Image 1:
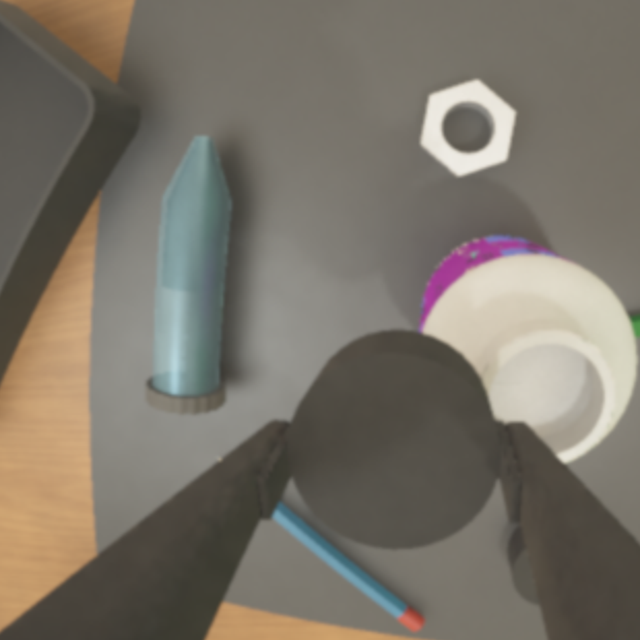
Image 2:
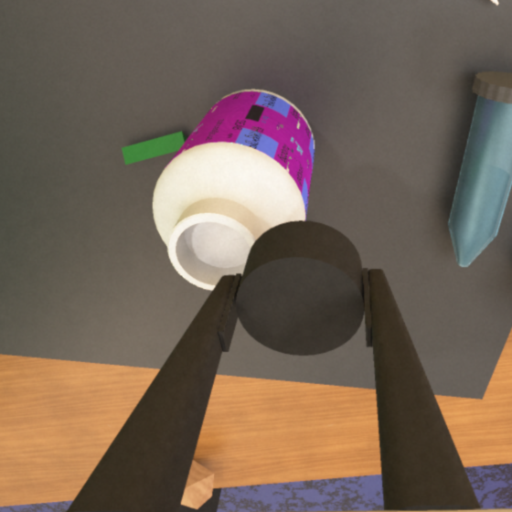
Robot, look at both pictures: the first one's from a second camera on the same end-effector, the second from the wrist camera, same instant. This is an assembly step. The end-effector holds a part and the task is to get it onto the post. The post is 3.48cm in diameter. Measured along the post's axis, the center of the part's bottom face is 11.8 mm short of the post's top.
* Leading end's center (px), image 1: (399, 419)
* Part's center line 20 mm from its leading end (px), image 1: (393, 455)
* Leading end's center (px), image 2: (304, 269)
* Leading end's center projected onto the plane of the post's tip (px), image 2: (306, 251)
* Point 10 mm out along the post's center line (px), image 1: (555, 416)
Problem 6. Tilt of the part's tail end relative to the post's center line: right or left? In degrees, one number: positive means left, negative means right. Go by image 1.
0
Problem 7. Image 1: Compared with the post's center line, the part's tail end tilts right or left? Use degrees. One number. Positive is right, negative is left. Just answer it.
0
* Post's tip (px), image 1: (547, 401)
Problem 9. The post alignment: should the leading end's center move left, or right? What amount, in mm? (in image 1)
Right, 34 mm
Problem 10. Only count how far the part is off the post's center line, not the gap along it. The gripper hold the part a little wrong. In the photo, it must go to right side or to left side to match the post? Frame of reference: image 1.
Right side
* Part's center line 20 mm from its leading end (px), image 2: (300, 307)
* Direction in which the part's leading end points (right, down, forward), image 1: [0.00, -0.20, 0.98]
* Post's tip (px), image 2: (214, 255)
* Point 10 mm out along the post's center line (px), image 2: (207, 270)
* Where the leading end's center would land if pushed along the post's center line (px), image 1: (401, 401)
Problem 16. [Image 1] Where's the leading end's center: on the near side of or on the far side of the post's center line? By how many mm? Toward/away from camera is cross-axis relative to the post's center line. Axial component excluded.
Near side, 7 mm
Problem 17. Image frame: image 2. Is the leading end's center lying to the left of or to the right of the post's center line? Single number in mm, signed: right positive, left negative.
+33
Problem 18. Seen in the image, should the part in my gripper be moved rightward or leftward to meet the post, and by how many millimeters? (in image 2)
Leftward, 33 mm
